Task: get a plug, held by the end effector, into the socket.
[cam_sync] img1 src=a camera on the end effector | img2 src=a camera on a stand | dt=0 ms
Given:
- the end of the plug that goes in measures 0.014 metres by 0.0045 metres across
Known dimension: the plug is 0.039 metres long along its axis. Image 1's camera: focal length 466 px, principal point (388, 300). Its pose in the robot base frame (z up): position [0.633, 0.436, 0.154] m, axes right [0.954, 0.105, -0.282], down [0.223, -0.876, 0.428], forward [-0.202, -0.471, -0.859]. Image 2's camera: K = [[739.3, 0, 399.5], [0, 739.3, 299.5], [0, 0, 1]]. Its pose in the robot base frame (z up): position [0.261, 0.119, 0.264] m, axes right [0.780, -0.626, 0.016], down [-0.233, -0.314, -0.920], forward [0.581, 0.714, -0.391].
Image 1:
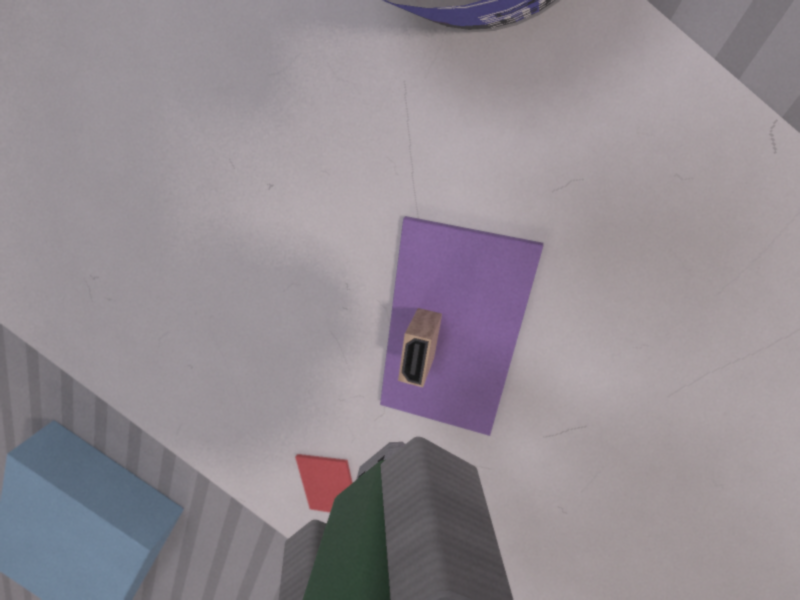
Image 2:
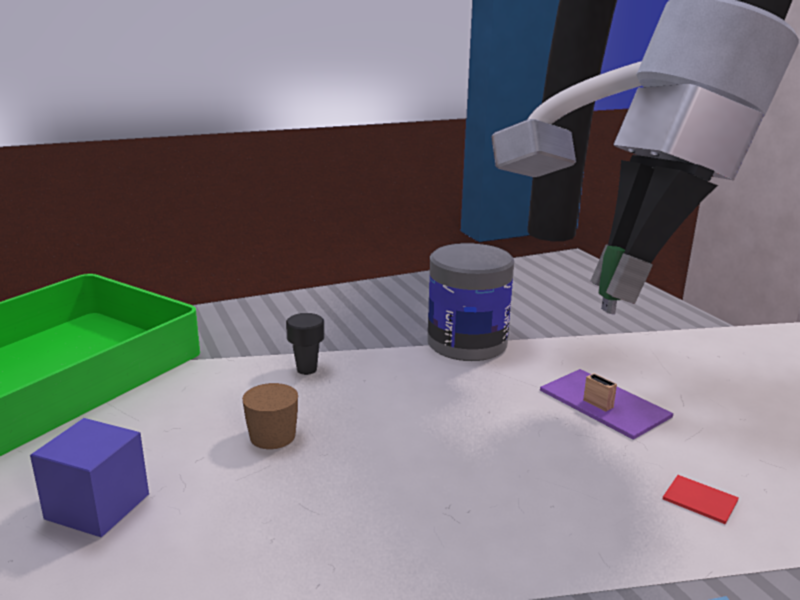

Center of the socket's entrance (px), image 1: (414, 361)
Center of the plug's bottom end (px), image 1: (382, 460)
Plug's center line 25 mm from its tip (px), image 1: (359, 565)
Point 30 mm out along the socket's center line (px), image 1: (385, 426)
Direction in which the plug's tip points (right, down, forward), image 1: [0.14, -0.38, 0.92]
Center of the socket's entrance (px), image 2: (601, 380)
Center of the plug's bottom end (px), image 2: (607, 311)
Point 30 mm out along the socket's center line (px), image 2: (607, 337)
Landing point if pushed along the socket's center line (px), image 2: (598, 375)
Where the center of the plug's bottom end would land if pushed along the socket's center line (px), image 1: (426, 350)
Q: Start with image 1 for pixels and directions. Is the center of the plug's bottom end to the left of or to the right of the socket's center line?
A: Right
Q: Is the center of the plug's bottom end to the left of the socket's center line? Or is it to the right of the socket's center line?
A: Right
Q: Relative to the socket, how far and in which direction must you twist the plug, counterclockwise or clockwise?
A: Twist it 35° counterclockwise.
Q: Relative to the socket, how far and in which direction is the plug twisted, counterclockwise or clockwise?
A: It's twisted 35° clockwise.
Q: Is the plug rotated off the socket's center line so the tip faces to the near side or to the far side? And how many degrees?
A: Far side, 6 degrees
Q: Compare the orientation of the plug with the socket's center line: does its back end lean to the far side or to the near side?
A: Near side
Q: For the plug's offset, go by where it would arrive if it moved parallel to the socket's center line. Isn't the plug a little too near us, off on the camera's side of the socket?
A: Yes
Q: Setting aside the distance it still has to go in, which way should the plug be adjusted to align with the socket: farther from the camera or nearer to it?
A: Farther
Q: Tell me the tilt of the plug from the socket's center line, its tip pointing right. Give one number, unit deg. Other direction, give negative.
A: -7
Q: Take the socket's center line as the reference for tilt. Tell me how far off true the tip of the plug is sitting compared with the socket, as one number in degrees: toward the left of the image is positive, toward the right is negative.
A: 7°
